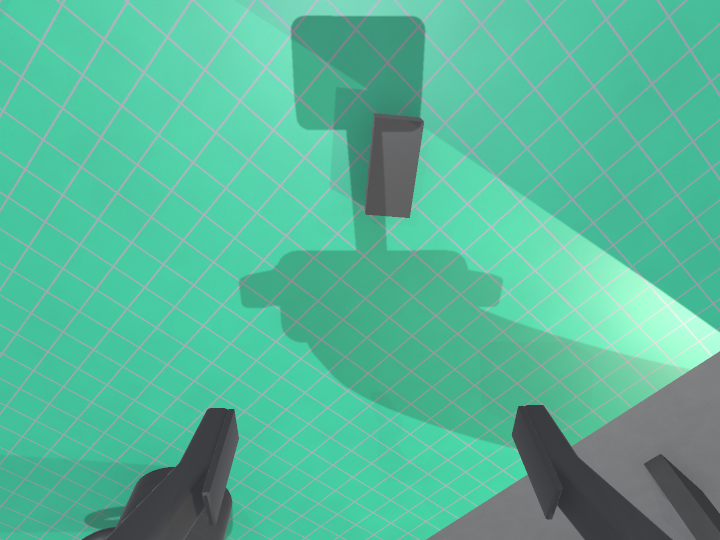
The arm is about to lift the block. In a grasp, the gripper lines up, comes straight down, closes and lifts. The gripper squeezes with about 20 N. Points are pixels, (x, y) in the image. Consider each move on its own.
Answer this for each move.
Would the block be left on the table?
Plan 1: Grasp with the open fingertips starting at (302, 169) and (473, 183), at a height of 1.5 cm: Yes
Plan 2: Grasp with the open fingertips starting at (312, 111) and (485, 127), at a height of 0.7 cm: No
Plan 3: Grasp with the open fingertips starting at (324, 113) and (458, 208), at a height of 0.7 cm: No
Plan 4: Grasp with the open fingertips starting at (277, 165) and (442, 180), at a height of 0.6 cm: No
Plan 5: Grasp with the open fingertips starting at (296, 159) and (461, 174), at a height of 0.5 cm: No
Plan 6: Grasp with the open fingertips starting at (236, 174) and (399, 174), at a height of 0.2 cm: Yes
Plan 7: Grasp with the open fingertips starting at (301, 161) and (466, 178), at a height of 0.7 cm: No
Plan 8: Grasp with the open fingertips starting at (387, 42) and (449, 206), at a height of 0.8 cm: Yes
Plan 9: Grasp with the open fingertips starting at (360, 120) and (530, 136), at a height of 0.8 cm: Yes
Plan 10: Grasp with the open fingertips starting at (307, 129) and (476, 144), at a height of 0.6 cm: No
